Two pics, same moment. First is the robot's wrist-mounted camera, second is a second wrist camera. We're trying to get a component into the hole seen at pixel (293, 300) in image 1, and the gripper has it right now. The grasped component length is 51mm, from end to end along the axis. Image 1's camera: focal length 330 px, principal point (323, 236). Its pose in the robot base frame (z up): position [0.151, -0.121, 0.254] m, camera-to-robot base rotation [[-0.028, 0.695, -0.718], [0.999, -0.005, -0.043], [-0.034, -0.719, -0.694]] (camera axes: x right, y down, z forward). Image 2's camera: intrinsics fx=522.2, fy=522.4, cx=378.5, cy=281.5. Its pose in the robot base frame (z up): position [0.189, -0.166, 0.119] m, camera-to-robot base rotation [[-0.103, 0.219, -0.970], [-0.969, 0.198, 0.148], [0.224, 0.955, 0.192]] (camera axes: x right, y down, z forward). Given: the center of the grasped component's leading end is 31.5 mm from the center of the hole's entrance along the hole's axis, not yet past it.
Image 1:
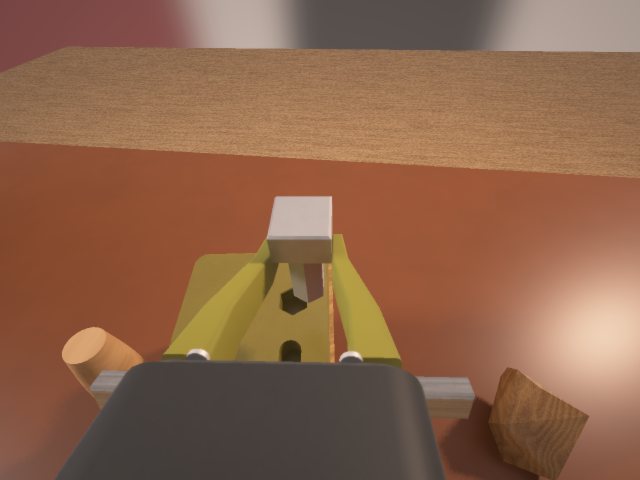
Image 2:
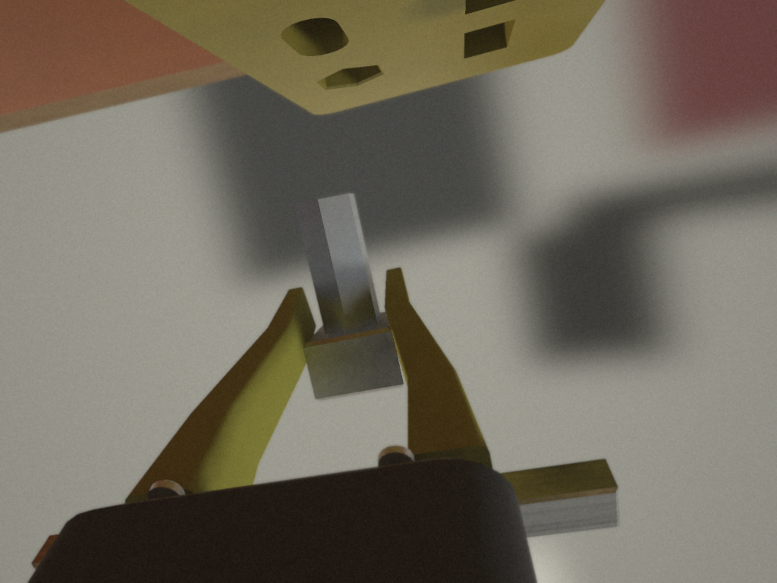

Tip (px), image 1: (309, 288)
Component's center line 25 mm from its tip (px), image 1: (305, 257)
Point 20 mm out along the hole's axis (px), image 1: (289, 281)
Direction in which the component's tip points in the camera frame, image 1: [0.03, 0.67, 0.74]
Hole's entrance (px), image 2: (350, 77)
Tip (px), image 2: (324, 199)
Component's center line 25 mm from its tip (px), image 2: (345, 290)
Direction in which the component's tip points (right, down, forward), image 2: [-0.21, -0.97, -0.13]
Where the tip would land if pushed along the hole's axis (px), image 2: (297, 79)
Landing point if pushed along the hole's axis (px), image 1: (313, 318)

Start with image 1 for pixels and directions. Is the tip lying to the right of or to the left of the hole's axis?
Right

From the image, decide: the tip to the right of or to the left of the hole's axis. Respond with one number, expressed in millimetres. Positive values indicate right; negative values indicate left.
10

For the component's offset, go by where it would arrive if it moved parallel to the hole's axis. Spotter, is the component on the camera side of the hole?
Yes

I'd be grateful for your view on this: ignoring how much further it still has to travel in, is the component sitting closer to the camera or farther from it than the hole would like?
closer
